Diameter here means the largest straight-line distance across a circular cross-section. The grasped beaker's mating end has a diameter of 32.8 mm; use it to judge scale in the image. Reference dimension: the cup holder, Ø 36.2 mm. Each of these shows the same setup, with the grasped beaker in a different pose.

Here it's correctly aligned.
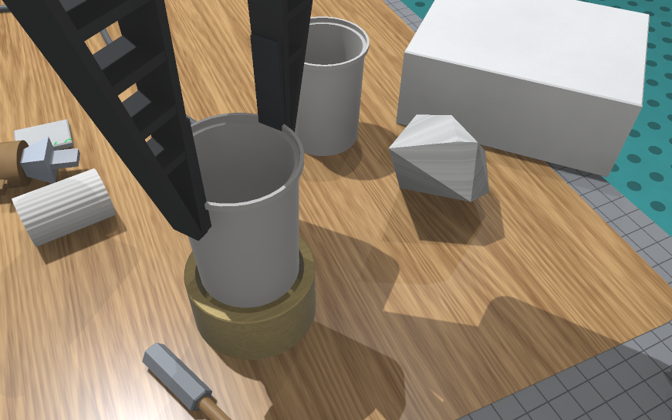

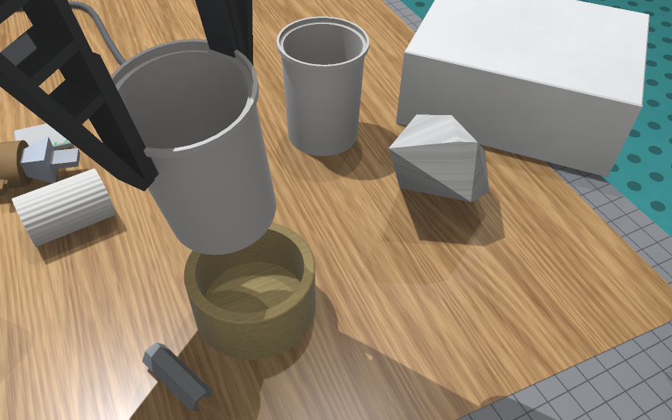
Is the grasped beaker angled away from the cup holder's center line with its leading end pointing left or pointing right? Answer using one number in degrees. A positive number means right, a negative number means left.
+6
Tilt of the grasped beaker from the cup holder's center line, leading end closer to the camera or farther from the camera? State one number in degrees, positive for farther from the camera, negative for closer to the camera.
+7
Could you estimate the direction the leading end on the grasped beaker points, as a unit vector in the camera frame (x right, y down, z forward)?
[0.06, 0.55, 0.83]

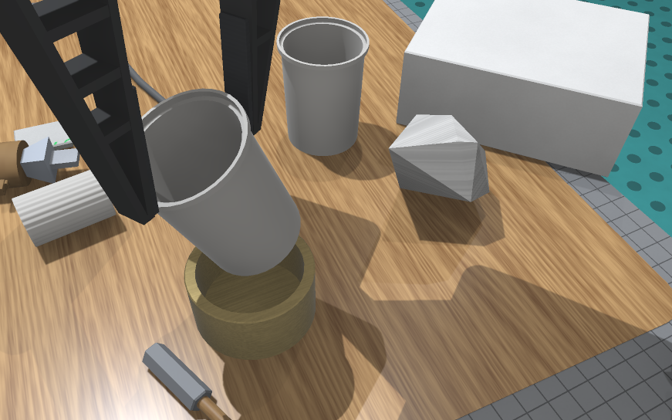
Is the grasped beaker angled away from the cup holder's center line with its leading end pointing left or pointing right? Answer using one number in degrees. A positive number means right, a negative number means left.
+20
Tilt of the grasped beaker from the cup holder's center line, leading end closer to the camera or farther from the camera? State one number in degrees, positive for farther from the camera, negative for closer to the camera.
+9
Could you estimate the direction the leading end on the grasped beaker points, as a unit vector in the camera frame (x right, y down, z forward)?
[0.27, 0.47, 0.84]

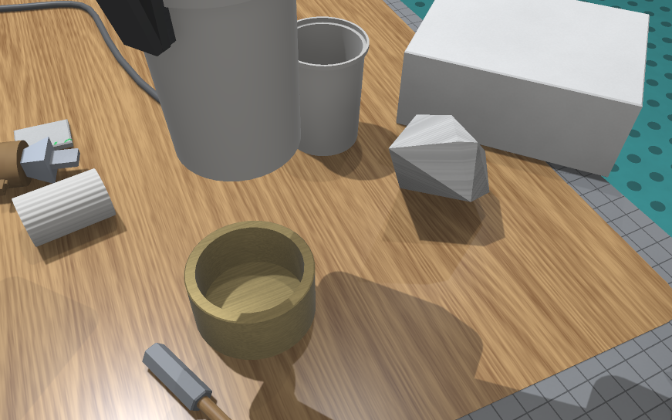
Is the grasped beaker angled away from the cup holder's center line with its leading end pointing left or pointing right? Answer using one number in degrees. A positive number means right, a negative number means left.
+2
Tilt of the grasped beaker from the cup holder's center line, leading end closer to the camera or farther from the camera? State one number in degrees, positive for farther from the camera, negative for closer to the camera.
+1
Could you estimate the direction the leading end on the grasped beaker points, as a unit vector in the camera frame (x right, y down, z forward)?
[0.00, 0.64, 0.76]

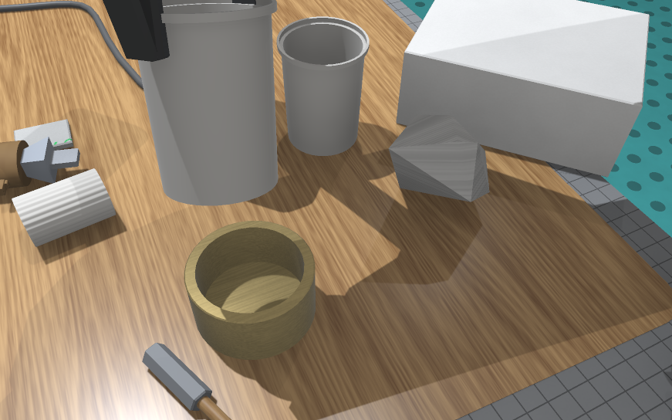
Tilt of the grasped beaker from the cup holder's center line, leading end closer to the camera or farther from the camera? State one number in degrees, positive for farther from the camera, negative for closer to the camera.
-21
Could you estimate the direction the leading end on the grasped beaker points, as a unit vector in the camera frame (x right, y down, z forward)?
[0.01, 0.89, 0.46]
